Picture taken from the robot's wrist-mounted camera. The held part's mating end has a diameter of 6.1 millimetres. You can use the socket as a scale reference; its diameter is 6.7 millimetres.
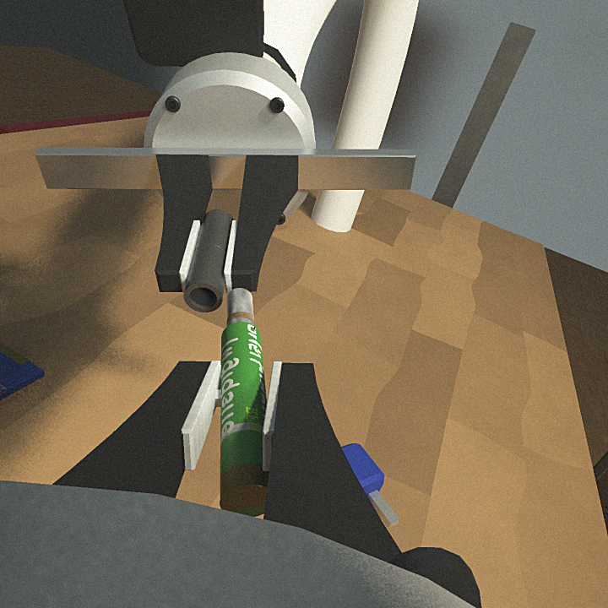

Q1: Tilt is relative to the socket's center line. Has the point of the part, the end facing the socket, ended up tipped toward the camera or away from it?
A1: Away from it

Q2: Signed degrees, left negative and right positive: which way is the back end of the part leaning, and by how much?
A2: +5°

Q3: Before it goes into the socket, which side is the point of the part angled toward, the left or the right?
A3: It's angled toward the left.

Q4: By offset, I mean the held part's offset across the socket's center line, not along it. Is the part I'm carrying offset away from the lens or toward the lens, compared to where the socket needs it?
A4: It's offset toward the lens.

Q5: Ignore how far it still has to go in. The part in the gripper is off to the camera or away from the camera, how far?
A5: To the camera, 2 mm.

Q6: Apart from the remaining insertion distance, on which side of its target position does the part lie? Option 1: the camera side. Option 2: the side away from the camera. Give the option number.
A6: 1

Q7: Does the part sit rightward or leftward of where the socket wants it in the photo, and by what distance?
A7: Rightward, 9 mm

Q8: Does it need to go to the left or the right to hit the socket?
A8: left

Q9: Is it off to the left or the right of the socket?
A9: right
